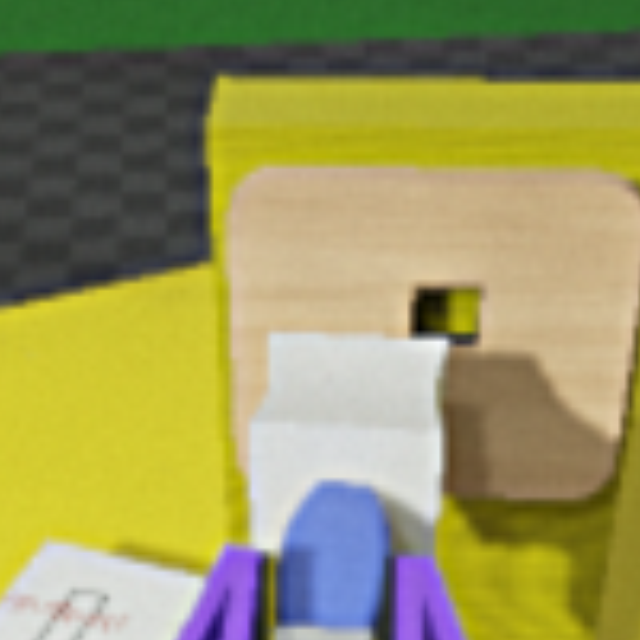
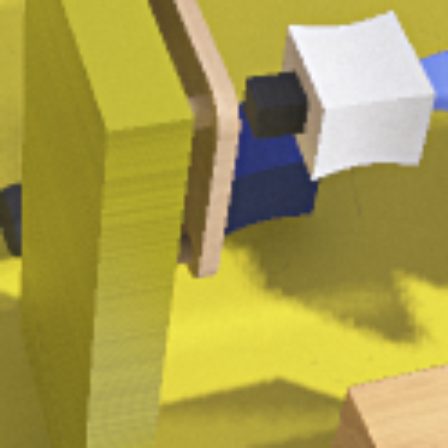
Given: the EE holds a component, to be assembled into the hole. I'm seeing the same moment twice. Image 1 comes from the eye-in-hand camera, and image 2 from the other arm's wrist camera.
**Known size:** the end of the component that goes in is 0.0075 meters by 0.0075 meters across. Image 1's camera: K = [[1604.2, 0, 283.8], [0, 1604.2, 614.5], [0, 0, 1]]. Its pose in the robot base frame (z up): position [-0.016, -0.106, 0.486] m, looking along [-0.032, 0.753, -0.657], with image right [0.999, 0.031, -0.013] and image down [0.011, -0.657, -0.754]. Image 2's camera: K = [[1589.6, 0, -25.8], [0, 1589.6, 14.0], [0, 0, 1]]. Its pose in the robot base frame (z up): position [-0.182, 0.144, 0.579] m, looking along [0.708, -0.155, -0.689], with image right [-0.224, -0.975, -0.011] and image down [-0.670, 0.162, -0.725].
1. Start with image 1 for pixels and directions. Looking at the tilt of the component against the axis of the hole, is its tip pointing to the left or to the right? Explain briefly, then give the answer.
Tip at (360, 362)
30 mm back along its center line: (342, 509)
If it were straight, that would be at (353, 514)
The difference has a component of 11.4 px to the left
At about 9.41 px/mm, that's 11.4 / 9.41 = 1.2 mm
Its rear end leans asin(1.2 / 30) = 2° that way, so its tip points to the right
=> Right
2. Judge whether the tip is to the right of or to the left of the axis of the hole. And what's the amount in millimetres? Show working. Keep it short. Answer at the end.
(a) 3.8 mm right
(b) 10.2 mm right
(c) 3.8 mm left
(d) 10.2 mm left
Tip at (360, 362), hole at (445, 315)
Gap along the axis ≈ 8.7 mm
Pushed straight in, it lands at (362, 324)
Its miss has a component of 82.7 px to the left
Scale that way ≈ 8.08 px/mm
Offset = 82.7 / 8.08 = 10.2 mm
=> d
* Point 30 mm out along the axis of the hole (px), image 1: (449, 456)
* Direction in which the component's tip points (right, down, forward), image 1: [0.10, -0.64, 0.76]
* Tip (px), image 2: (250, 108)
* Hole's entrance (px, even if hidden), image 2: (183, 67)
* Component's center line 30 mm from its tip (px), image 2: (421, 85)
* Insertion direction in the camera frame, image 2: [-0.98, 0.14, -0.13]
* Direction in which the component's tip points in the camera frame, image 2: [-0.99, 0.13, -0.09]
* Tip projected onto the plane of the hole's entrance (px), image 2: (200, 116)
